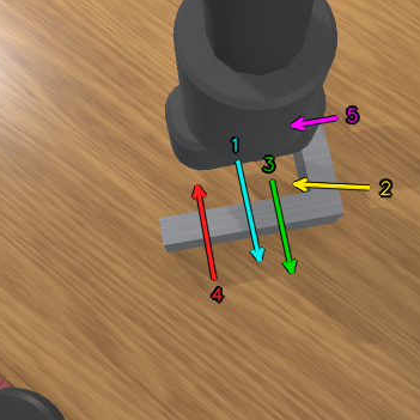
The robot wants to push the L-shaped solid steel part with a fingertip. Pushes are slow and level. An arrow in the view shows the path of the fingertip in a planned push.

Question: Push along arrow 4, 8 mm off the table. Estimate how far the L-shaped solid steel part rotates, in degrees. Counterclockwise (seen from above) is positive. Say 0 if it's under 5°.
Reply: -30

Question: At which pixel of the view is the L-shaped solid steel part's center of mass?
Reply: [274, 184]
